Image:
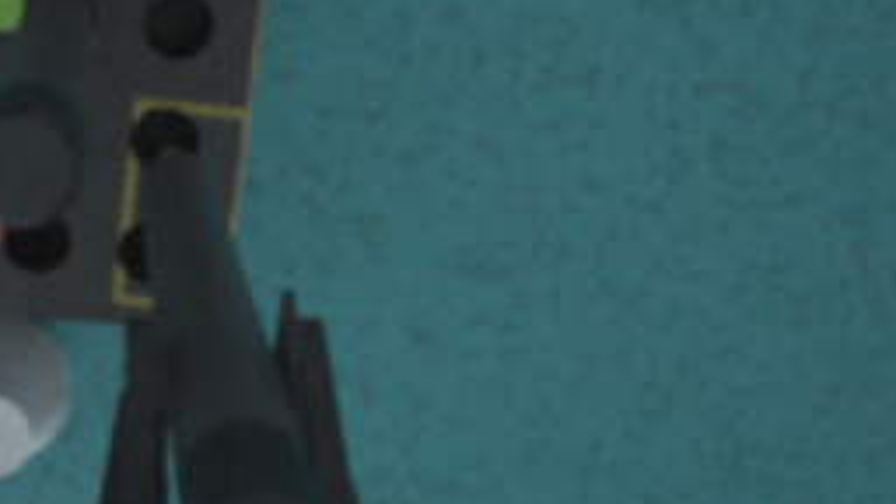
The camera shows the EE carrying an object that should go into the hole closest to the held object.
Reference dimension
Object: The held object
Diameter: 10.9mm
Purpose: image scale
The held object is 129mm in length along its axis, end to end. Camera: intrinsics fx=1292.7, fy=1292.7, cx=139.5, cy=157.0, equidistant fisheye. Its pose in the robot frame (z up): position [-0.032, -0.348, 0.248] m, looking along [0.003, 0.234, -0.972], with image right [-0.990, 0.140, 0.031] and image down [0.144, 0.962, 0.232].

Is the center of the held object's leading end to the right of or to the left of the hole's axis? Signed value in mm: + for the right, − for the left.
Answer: 0
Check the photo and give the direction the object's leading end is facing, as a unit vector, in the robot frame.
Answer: [0.00, 0.00, -1.00]
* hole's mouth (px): (164, 140)
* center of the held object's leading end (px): (167, 149)
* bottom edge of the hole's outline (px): (164, 175)
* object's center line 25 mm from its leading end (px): (176, 187)
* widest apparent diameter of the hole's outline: 71 px
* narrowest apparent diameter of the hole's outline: 68 px
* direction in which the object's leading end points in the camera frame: [-0.03, -0.23, 0.97]
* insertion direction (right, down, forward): [-0.03, -0.23, 0.97]
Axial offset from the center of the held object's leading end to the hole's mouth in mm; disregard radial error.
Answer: Can't tell exactly from nearly end-on: roughly 0 to 10 mm. A side view would settle it.
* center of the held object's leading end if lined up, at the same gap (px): (166, 149)
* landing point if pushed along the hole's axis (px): (165, 140)
